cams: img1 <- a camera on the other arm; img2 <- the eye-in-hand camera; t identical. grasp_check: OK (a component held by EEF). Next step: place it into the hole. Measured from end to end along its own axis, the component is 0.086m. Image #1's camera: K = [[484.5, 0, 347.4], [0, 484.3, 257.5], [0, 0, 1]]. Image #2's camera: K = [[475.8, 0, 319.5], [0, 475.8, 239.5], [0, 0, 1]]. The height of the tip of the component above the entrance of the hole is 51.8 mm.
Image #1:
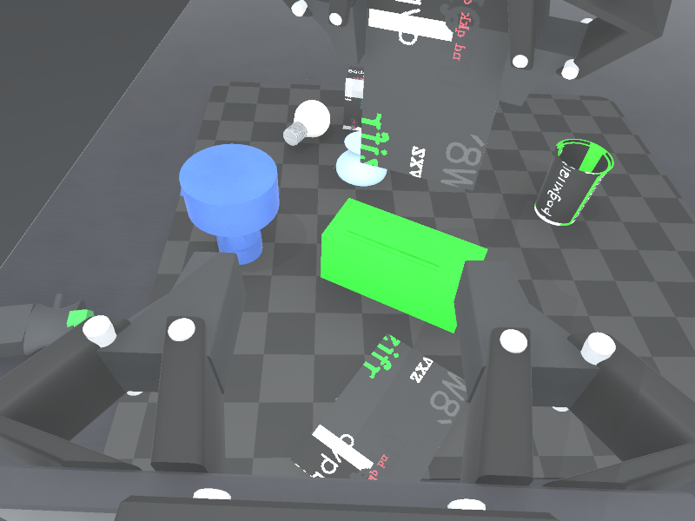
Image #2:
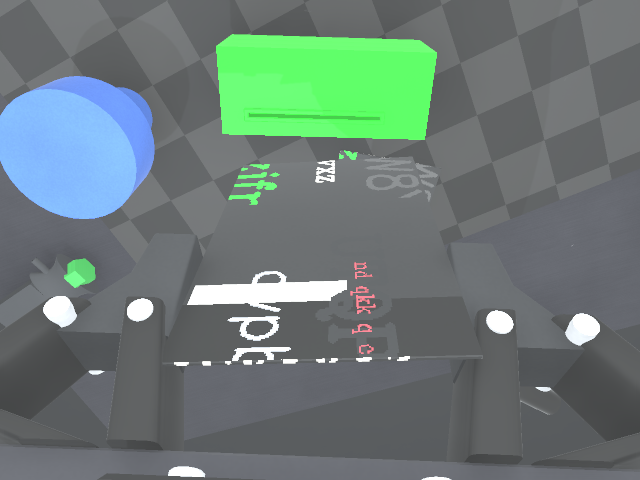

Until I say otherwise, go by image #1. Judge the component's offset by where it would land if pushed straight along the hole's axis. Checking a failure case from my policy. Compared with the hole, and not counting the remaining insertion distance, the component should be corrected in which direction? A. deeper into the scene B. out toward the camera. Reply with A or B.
A
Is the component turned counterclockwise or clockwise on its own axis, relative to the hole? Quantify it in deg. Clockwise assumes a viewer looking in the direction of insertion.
counterclockwise, 5°
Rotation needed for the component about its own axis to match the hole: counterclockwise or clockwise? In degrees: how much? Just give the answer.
clockwise, 5°
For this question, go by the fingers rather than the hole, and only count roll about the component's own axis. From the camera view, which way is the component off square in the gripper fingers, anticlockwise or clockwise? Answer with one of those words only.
anticlockwise
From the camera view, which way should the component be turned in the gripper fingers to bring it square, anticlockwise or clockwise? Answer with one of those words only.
clockwise
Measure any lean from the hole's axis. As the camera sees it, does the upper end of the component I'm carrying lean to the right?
No
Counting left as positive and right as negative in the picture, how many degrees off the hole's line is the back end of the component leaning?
2°
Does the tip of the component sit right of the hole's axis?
yes
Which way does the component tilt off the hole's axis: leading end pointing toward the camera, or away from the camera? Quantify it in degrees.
away, 1°
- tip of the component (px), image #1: (415, 176)
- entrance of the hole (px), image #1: (392, 247)
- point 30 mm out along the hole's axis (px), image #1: (399, 207)
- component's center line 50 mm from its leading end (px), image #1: (431, 75)
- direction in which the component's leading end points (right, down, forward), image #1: [-0.02, 0.64, 0.76]
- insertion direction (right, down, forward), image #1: [-0.06, 0.66, 0.75]
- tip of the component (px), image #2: (327, 161)
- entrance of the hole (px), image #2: (314, 117)
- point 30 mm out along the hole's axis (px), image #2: (313, 140)
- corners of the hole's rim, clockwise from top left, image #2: (250, 113), (378, 117), (378, 120), (250, 117)
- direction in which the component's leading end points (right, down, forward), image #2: [0.03, -0.52, 0.85]
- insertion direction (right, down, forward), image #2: [0.00, -0.50, 0.87]
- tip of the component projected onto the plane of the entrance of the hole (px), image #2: (325, 117)
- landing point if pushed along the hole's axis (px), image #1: (399, 250)
